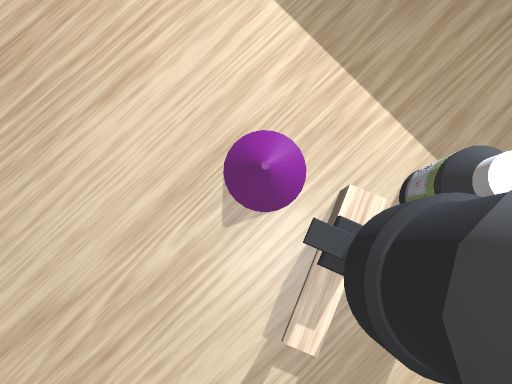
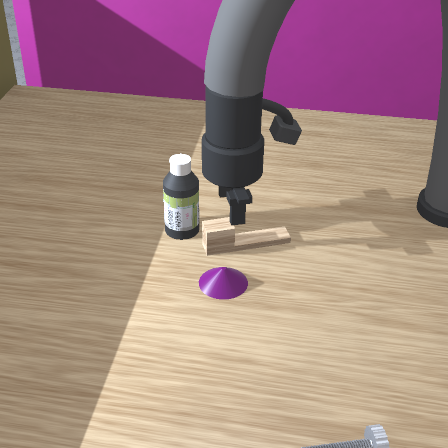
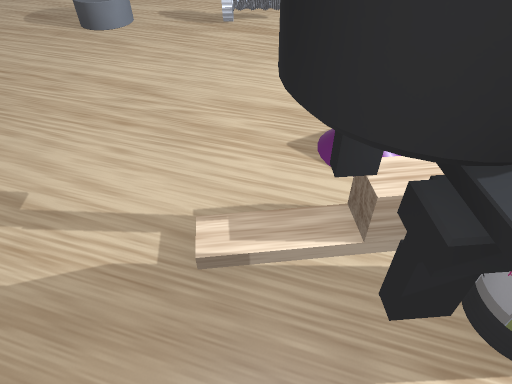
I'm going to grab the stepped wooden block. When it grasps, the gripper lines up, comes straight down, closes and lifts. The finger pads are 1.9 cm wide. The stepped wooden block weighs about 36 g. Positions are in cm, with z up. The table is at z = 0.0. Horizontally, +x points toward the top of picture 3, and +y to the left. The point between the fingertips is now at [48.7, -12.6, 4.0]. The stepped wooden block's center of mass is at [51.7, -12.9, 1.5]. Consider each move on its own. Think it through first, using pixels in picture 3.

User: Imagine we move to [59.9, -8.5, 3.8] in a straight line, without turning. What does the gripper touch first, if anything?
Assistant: Path of the gripper's tip: [377, 225] to [264, 94]
Height above the table: 4.0 cm to 3.8 cm
Nothing is in the way.
Answer: Nothing

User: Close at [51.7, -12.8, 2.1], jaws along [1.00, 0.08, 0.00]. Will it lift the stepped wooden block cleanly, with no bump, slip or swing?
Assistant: Open fingertips: [342, 168] and [377, 254]
Their height above the table: 2.1 cm
Way in: clear.
The fingers overlap it by 1.8 cm from their tips.
Width at the pads: 2.6 cm
Once gripped, the pads press on it head-on.
Weight: about 36 g
Center of mass: [356, 214], 0.3 cm horizontally from the middle of where it's gripped
The pads can hold that.
Answer: Yes

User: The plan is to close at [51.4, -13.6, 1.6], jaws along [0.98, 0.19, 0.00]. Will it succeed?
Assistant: Open fingertips: [350, 179] and [403, 265]
Their height above the table: 1.6 cm
Way in: clear.
The fingers overlap it by 2.3 cm from their tips.
Width at the pads: 2.8 cm
Once gripped, the pads press on it head-on.
Weight: about 36 g
Center of mass: [356, 214], 0.5 cm horizontally from the middle of where it's gripped
The pads can hold that.
Answer: Yes
